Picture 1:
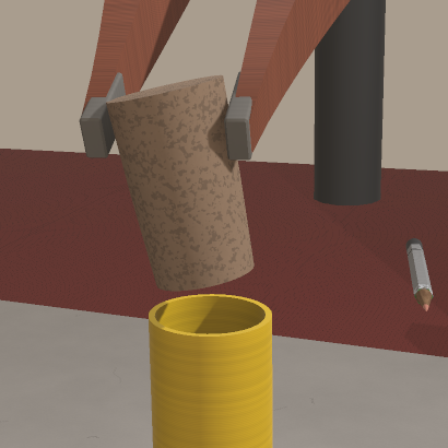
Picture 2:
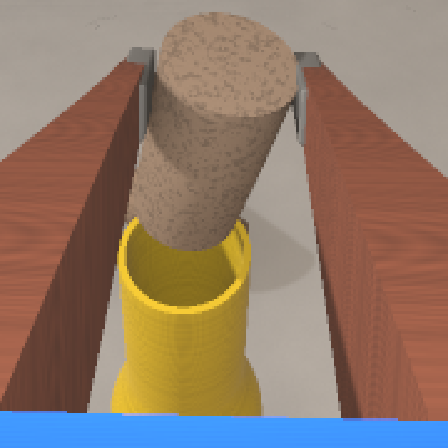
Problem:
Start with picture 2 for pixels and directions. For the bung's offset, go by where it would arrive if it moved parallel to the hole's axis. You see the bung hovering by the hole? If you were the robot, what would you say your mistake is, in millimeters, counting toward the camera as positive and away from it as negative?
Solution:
-4.2 mm
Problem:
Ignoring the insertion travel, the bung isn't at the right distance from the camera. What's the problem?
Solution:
It's too far from the camera.
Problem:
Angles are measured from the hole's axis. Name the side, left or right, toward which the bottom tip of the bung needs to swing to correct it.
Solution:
right
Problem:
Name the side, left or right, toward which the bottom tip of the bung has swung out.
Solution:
left
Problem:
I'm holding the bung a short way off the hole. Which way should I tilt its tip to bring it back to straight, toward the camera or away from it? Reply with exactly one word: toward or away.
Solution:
toward
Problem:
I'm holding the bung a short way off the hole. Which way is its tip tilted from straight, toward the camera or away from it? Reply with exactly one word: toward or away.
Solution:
away
